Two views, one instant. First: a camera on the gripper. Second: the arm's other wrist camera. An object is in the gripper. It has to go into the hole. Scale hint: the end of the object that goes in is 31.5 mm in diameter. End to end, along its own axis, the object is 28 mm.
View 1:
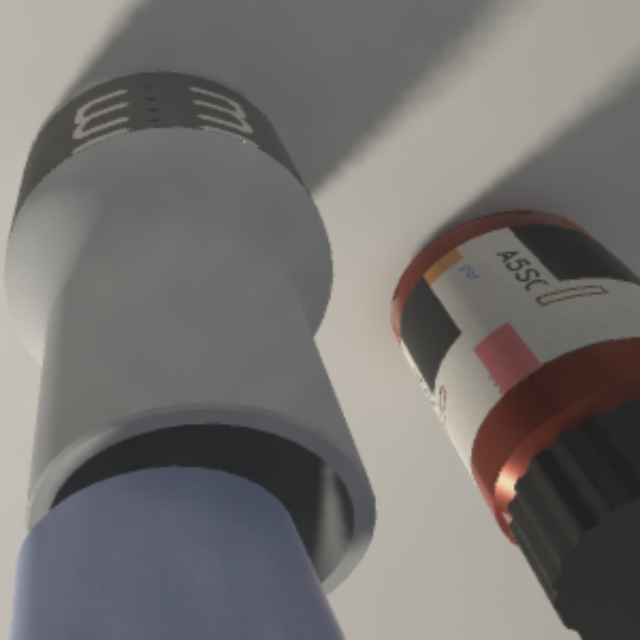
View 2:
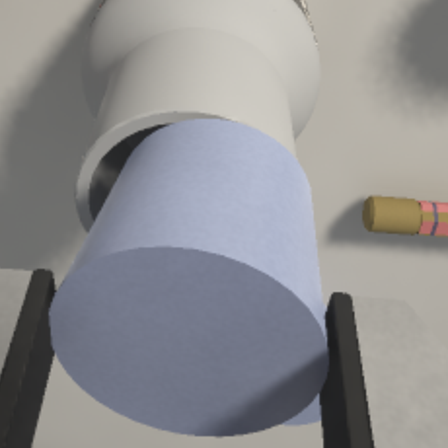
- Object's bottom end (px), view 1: [157, 567]
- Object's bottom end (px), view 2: [214, 199]
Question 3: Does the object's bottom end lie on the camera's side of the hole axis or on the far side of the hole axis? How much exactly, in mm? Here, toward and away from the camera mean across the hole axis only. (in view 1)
2.5 mm to the far side
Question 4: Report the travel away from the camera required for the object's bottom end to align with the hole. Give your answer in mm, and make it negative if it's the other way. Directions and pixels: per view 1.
-2.5
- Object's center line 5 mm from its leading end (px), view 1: [166, 617]
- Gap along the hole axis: 1.6 mm
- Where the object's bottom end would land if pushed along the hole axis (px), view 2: [215, 193]
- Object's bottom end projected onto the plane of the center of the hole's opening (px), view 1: [156, 552]
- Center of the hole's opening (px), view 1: [199, 534]
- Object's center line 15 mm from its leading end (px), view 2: [201, 270]
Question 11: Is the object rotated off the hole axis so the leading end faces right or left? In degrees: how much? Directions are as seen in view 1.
6° left
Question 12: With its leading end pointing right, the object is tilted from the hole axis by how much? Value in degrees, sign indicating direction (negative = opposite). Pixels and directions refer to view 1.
-6
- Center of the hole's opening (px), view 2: [187, 206]
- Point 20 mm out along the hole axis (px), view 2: [178, 303]
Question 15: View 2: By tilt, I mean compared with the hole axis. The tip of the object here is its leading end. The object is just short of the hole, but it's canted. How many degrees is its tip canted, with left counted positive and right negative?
-6°
